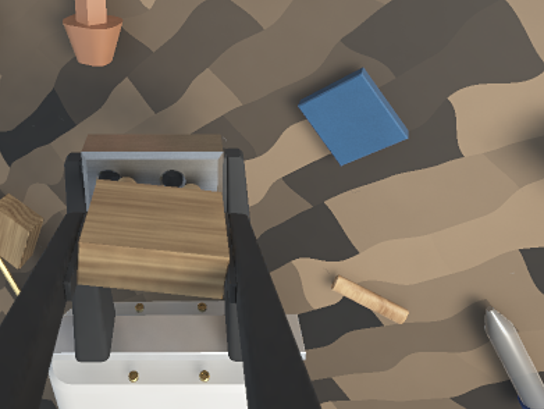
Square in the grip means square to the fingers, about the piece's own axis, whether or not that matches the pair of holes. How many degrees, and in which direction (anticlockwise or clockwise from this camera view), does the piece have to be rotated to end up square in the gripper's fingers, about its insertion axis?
7°, anticlockwise
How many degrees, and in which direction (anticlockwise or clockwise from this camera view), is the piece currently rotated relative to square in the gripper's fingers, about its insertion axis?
7°, clockwise
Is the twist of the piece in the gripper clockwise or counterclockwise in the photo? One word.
clockwise
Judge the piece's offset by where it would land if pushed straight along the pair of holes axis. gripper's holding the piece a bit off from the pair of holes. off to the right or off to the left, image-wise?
to the right
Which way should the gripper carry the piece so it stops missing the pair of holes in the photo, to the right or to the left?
It should carry it to the left.
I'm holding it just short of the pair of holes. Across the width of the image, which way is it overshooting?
To the right.
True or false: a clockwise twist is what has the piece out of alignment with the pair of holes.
True
